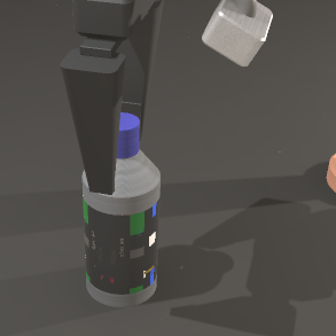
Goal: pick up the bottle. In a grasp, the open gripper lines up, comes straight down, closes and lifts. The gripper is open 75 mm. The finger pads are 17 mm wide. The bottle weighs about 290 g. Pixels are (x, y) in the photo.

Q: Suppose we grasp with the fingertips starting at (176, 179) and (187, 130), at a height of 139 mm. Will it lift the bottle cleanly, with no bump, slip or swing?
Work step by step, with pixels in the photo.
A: Way in: clear.
Between the pads: nothing. They close 25 mm to the side of it.
Answer: No.
